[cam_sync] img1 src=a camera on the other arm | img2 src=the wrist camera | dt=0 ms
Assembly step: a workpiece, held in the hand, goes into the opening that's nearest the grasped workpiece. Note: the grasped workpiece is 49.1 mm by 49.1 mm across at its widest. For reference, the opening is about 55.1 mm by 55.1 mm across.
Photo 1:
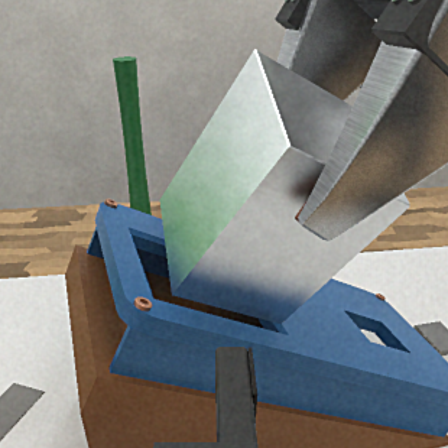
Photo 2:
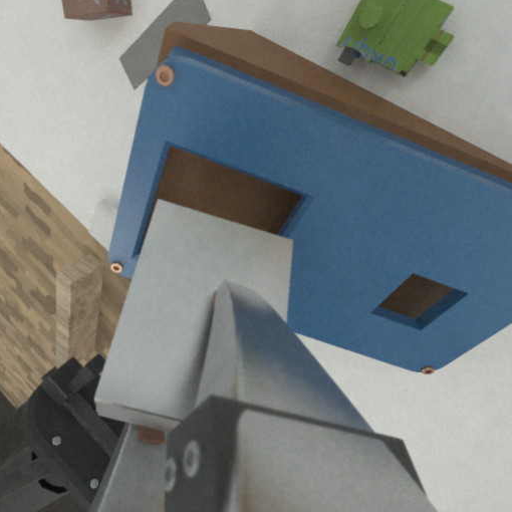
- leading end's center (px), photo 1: (219, 262)
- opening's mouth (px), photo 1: (205, 279)
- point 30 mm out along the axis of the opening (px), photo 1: (238, 213)
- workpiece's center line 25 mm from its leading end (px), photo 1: (255, 219)
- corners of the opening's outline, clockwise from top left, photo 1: (132, 230), (240, 265), (283, 331), (157, 297)
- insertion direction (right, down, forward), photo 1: [-0.43, 0.78, 0.46]
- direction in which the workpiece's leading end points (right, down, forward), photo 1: [-0.51, 0.52, 0.68]
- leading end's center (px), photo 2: (208, 253)
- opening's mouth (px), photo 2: (213, 231)
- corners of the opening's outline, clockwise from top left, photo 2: (168, 147), (307, 199), (246, 294), (136, 257)
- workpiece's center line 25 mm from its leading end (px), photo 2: (196, 309)
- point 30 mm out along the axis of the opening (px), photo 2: (206, 279)
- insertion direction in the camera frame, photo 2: [0.14, -0.66, 0.74]
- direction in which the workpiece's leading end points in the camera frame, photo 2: [0.21, -0.86, 0.46]
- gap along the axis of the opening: 10 mm
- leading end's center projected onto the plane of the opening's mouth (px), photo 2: (210, 238)
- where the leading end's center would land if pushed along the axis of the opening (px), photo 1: (208, 283)
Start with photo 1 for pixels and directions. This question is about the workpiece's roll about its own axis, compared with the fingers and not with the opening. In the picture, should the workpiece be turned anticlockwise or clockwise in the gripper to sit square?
clockwise
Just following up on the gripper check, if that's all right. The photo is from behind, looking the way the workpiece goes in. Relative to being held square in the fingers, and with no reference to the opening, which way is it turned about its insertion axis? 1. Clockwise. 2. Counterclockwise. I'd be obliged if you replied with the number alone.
2
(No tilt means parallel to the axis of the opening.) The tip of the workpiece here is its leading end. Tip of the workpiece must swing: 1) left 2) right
2
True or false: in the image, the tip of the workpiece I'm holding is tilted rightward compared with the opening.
False
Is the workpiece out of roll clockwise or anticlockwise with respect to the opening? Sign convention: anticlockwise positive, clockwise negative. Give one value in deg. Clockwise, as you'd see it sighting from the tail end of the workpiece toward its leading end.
3
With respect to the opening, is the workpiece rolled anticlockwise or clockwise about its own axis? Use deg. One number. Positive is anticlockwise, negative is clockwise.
3
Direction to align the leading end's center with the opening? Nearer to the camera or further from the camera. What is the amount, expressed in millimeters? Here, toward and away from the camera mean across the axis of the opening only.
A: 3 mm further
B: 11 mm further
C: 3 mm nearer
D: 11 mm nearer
A
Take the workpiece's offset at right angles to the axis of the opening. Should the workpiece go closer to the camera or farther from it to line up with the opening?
Farther
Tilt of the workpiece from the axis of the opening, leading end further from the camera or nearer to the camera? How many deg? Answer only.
17 degrees further
